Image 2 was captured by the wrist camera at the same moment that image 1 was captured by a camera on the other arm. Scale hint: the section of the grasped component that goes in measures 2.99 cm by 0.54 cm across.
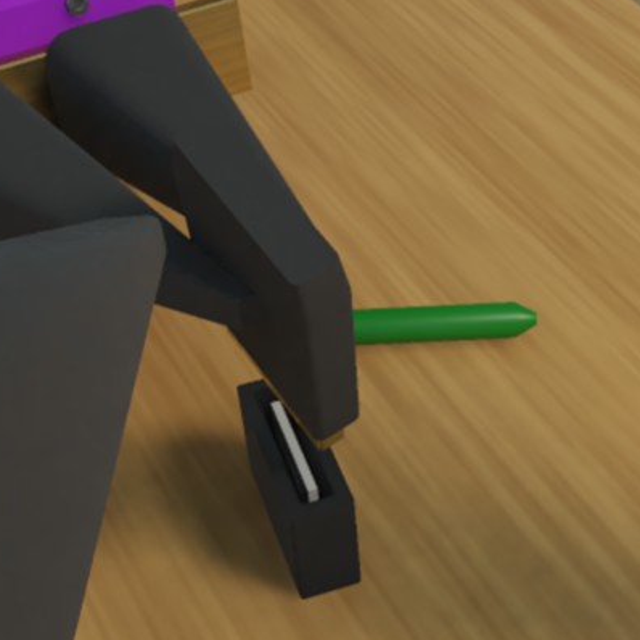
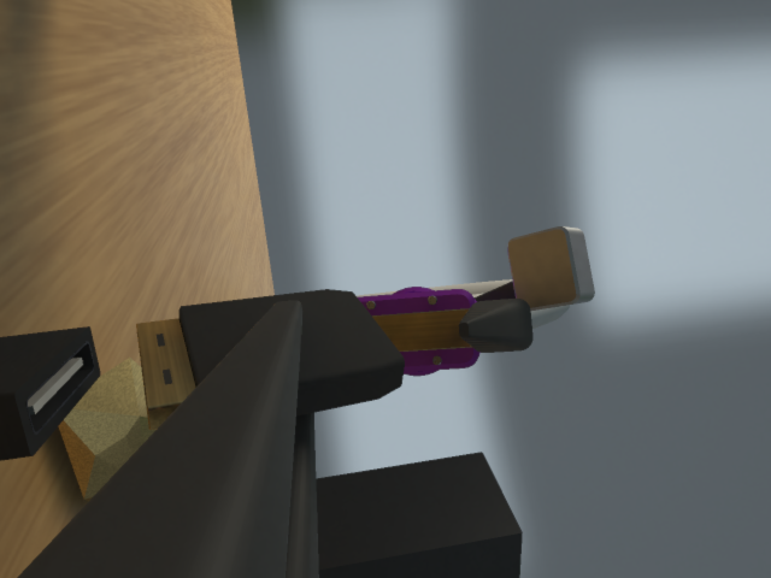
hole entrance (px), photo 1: (293,441)
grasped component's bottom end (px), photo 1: (285,382)
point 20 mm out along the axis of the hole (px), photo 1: (282,359)
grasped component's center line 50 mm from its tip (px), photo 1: (254,199)
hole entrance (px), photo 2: (64,382)
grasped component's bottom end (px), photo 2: (141,372)
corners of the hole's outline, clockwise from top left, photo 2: (26,401), (88,342), (94,367), (34,434)
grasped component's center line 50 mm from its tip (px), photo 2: (371,336)
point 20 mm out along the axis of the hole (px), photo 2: (170,368)
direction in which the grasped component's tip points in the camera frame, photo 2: [-0.91, 0.11, -0.41]
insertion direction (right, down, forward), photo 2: [-0.98, 0.12, -0.13]
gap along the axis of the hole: 14.5 mm
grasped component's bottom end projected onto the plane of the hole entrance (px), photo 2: (64,382)
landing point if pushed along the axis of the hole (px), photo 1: (293,441)

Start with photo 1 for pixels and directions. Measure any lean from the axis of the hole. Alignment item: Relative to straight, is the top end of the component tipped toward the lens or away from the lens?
The top end is tipped 16.5° toward the lens.

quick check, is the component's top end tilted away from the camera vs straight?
no

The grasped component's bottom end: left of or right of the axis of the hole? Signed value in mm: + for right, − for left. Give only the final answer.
0.0

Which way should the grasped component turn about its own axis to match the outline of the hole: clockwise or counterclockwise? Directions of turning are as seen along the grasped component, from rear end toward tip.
clockwise

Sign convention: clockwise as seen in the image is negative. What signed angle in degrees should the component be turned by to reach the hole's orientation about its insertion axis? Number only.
-15.7

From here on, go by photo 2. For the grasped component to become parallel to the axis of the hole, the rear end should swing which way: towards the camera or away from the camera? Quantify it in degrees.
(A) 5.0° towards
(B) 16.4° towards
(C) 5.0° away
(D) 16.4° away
B

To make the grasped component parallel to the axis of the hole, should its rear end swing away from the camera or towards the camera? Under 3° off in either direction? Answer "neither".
towards
